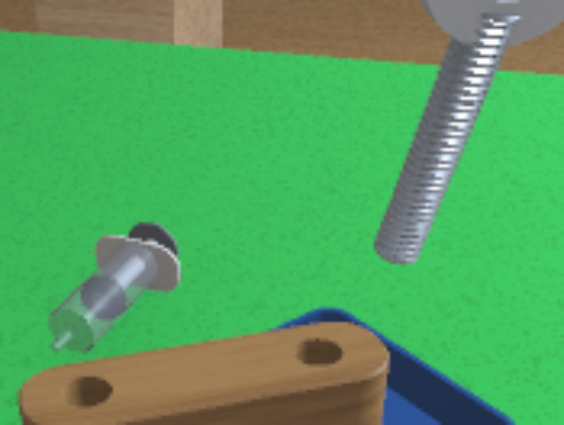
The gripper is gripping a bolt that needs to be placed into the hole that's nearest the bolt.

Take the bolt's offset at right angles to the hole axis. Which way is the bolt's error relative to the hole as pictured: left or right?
Right
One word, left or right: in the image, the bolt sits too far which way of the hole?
right
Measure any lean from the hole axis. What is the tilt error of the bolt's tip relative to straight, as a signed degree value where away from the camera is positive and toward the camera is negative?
+9°
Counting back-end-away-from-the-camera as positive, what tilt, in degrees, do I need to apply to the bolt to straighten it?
9 degrees
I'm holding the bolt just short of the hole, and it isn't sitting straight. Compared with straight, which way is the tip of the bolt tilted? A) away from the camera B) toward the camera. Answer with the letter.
A
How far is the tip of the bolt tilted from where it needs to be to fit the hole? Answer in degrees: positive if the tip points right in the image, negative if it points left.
-12°
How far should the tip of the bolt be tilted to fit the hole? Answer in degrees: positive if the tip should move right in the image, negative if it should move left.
+12°
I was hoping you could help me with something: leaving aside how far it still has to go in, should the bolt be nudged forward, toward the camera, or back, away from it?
forward
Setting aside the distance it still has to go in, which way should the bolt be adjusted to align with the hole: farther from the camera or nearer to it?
Nearer
